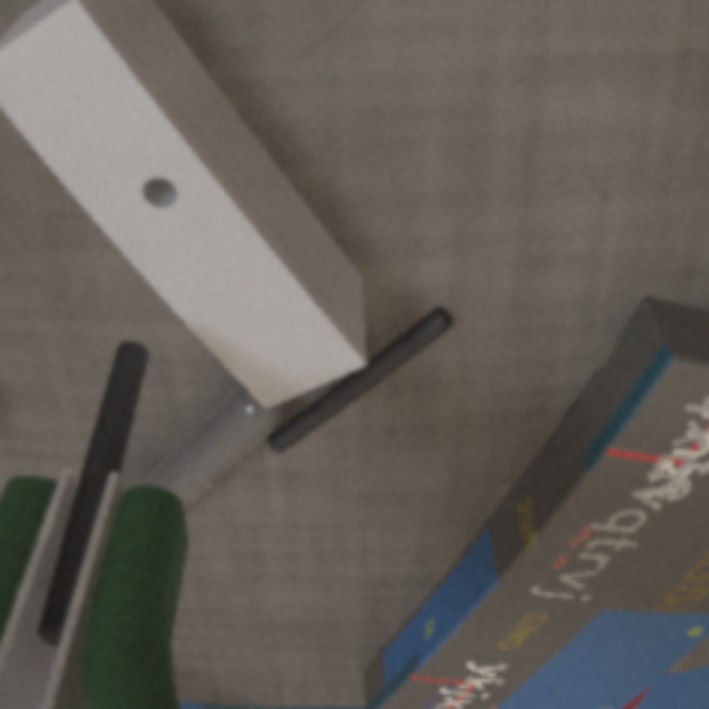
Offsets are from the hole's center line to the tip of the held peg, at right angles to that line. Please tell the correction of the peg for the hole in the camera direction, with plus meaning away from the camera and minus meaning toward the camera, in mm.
-22 mm
